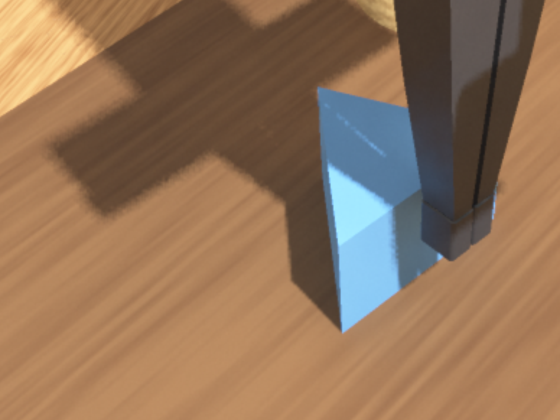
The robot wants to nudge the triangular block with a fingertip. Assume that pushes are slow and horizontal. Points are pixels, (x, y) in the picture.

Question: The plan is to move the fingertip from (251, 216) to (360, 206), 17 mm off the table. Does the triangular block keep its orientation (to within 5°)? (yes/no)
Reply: yes
